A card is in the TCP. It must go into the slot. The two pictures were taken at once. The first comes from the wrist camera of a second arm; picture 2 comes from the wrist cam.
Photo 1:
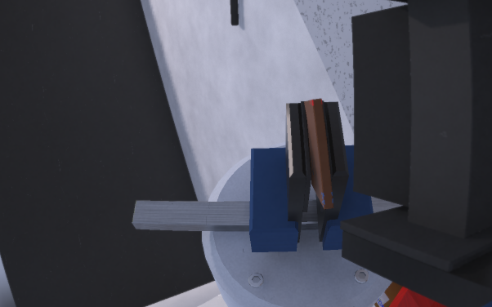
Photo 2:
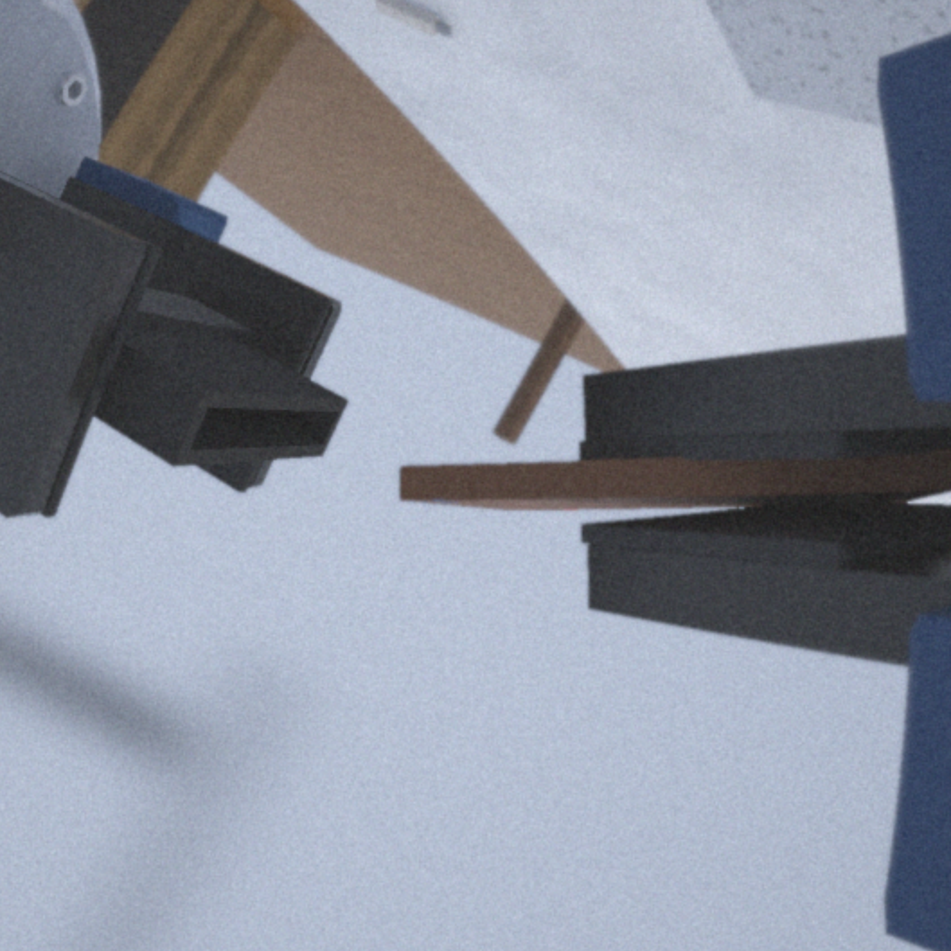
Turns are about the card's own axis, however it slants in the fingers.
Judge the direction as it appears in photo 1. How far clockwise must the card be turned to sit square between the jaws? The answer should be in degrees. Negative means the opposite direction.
5
